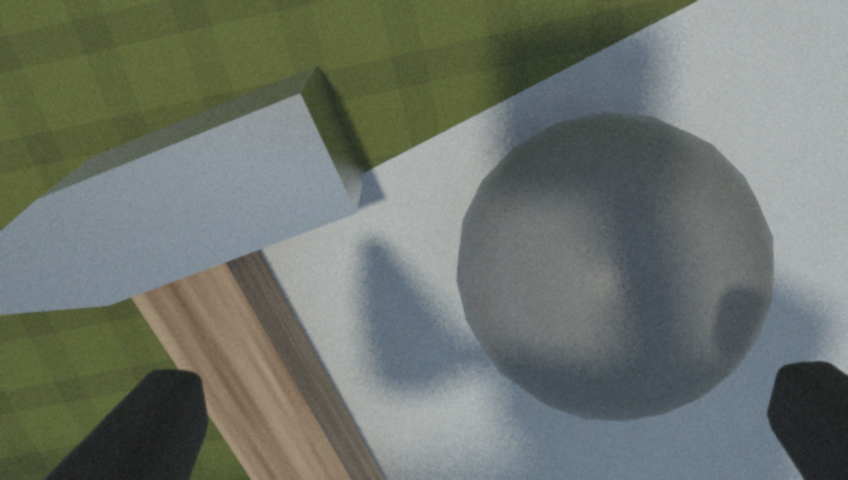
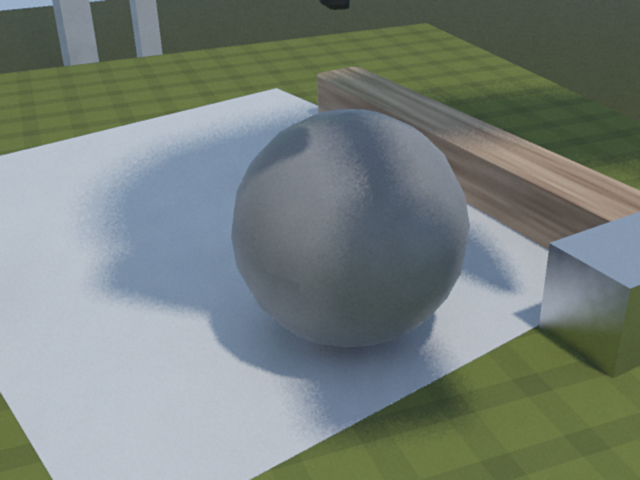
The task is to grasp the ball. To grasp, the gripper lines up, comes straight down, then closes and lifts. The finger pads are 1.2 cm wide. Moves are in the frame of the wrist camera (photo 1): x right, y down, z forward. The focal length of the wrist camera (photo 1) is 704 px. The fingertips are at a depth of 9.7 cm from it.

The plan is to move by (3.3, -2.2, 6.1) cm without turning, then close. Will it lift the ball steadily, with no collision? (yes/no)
yes

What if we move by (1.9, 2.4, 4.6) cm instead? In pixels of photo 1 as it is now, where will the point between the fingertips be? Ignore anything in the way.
(560, 463)

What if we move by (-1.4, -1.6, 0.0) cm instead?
(389, 280)

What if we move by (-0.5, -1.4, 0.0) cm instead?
(456, 297)
